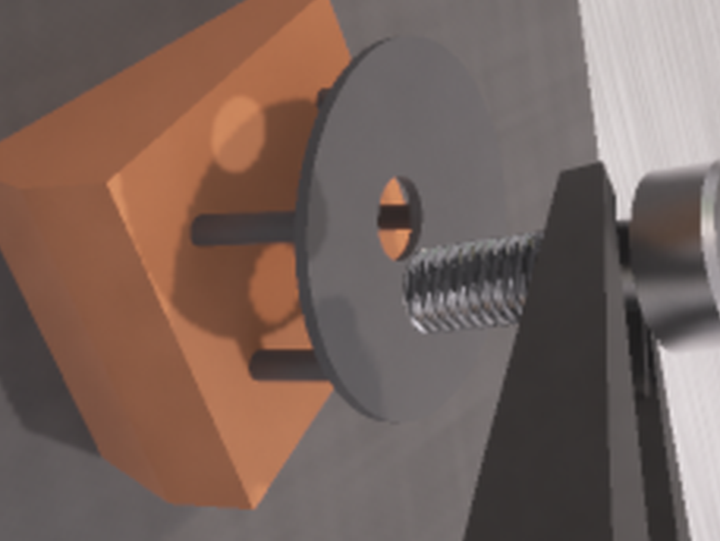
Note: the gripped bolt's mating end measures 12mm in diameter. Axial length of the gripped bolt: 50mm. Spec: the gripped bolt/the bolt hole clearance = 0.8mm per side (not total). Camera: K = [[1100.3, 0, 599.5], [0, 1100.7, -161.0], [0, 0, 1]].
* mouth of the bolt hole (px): (400, 218)
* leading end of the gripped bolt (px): (425, 291)
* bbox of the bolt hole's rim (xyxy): [377, 176, 422, 261]
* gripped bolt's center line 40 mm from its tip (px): (675, 257)
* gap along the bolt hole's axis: 16.6 mm
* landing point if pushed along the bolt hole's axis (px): (330, 292)
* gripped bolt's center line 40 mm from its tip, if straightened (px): (684, 286)
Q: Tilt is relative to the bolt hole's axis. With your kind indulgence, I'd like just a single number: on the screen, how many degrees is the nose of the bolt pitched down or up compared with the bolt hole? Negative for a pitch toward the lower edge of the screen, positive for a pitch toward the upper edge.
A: -5°
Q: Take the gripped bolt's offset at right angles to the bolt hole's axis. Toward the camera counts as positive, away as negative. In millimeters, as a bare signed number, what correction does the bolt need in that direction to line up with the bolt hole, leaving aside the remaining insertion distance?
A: -18.5
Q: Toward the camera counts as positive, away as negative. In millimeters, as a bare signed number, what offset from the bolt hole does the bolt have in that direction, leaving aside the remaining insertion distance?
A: 18.5
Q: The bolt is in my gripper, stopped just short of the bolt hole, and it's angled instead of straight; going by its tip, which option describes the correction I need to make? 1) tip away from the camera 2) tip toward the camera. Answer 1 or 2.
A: 2
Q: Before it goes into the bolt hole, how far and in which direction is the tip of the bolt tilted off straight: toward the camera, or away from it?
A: 3° away from the camera
